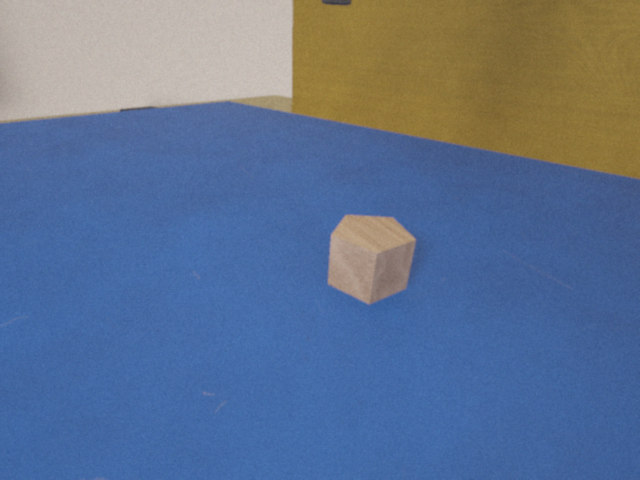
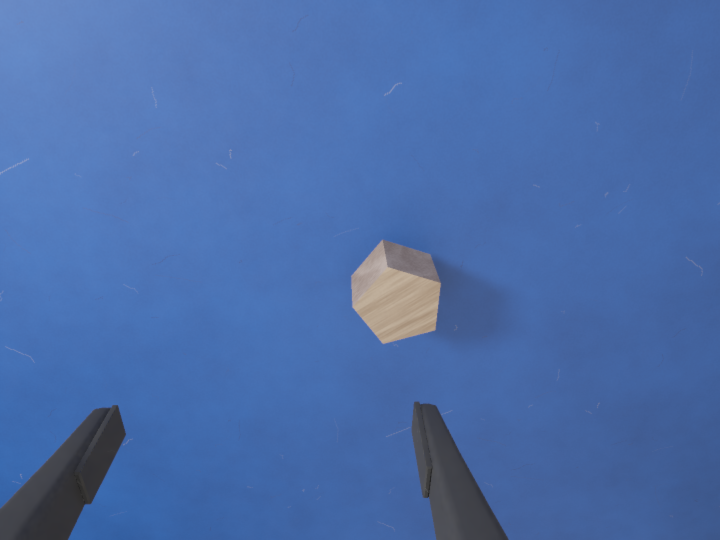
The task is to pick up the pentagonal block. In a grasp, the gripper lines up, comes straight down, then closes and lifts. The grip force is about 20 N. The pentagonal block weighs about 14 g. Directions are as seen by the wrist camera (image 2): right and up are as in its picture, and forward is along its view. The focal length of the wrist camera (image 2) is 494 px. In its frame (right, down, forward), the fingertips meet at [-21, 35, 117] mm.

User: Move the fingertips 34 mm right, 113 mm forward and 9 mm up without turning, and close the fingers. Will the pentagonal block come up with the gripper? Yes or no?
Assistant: No
